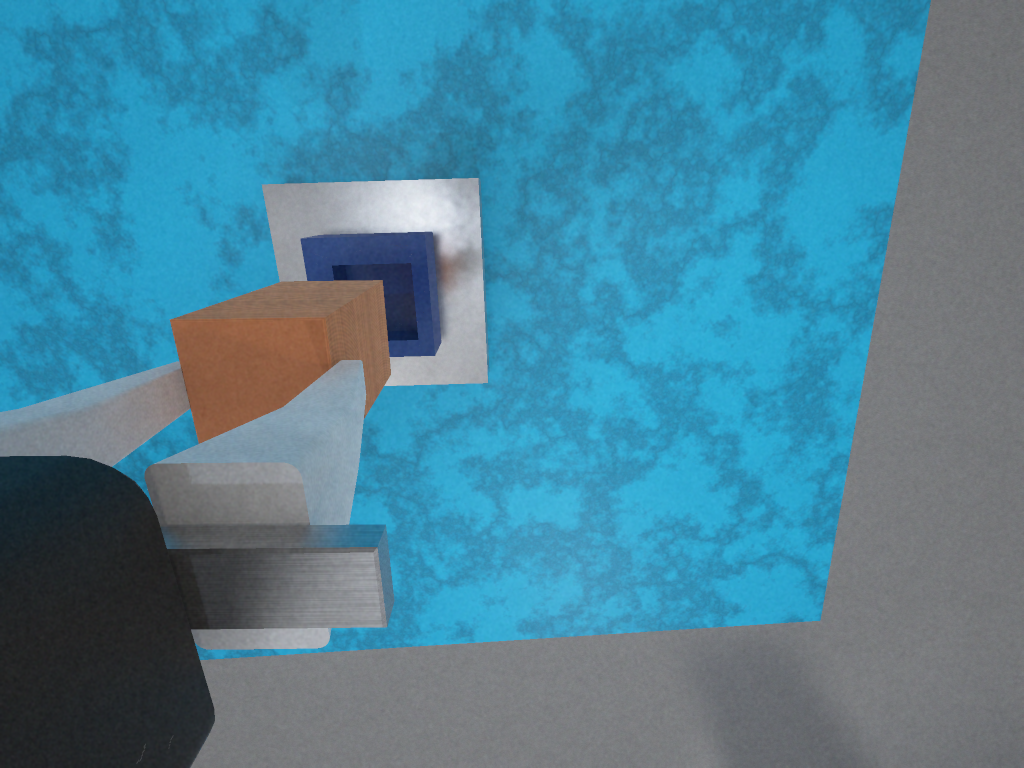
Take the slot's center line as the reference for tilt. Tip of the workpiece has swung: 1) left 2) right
1
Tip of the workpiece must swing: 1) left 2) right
2
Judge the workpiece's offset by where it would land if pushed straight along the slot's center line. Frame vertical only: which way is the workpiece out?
Toward the top
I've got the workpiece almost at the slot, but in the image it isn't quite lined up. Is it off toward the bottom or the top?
top
